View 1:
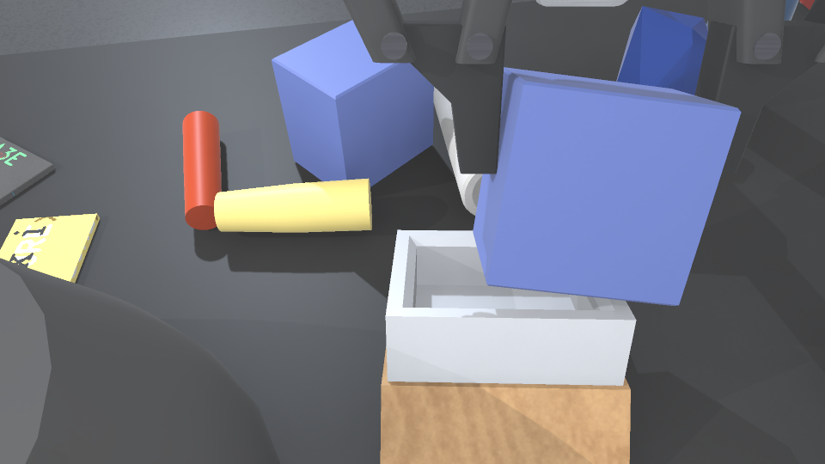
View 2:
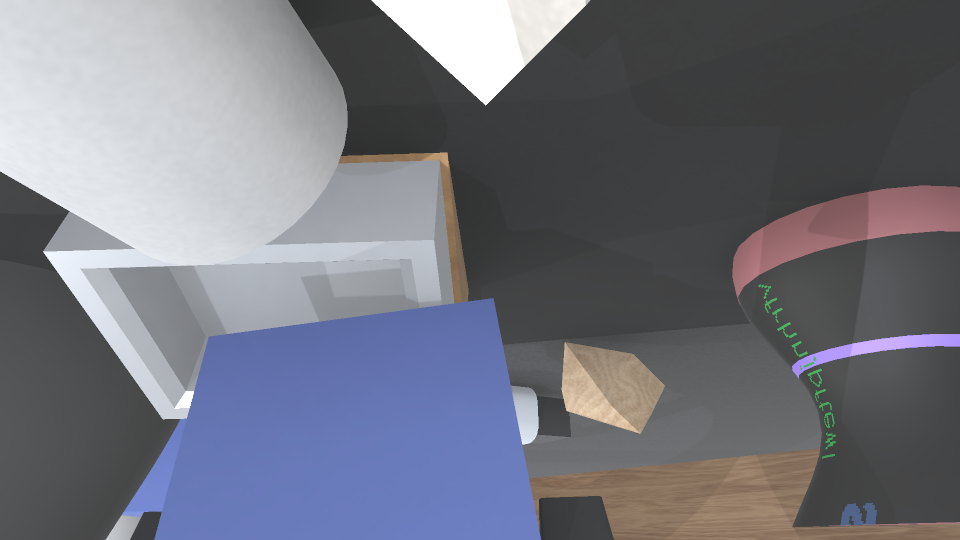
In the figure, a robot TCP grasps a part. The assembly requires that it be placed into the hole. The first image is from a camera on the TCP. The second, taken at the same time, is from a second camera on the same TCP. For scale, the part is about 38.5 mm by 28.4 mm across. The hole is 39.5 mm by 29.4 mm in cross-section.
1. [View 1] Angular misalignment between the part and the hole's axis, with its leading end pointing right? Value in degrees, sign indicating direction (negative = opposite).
-6

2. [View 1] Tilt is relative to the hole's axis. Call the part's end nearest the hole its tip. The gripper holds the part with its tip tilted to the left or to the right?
The tip is tilted to the left.

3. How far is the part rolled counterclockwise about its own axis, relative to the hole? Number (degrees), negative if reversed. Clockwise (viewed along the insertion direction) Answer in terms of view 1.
2

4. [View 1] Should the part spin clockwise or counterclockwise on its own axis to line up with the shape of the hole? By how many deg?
2 degrees clockwise

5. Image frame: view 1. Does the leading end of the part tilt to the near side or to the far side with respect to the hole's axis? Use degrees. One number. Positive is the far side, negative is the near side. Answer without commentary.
-6

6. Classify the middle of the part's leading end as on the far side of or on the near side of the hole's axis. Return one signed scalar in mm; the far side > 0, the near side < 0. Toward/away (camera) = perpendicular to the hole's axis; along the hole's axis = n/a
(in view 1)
-3

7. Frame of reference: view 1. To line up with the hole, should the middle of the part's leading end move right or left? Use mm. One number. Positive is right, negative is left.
-14

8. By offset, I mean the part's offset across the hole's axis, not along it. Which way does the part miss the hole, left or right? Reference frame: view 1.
right
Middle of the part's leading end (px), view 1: (565, 267)
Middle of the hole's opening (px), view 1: (500, 268)
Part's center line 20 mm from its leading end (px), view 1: (585, 179)
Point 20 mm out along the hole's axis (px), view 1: (505, 188)
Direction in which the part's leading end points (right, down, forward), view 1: [-0.12, 0.93, 0.35]
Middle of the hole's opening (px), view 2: (278, 343)
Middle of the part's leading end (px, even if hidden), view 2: (371, 381)
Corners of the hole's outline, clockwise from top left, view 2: (102, 278), (397, 270), (421, 395), (182, 401)
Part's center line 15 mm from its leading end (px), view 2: (370, 468)
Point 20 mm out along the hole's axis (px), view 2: (244, 467)
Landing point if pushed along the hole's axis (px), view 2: (374, 362)
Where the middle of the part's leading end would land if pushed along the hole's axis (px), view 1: (563, 281)

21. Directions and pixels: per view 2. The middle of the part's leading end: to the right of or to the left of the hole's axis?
Right

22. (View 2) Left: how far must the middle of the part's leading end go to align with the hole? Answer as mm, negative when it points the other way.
14
